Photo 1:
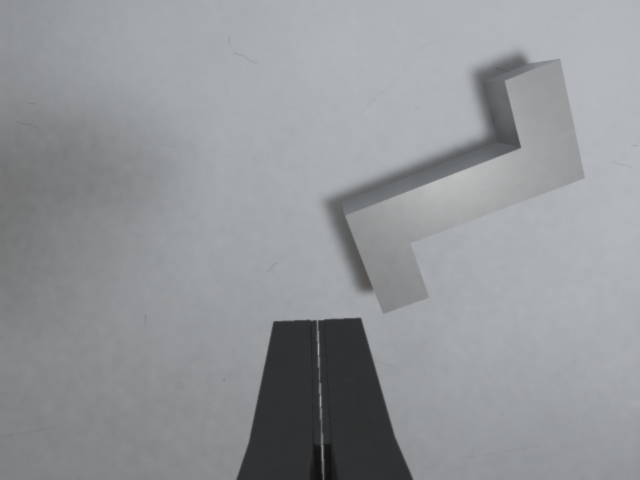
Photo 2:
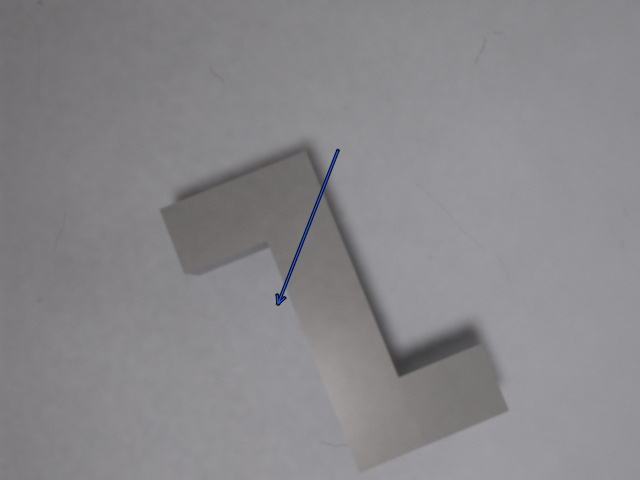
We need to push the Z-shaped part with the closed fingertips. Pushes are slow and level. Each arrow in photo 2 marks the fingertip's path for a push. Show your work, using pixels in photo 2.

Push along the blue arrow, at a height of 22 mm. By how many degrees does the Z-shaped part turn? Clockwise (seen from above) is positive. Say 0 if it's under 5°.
Center of mass: [331, 307]
Path: [337, 150] to [278, 303]
Looking along the push, its line passes 22 mm right of the center of mass.
Pushing on the right turns it counterclockwise.
Answer: -38
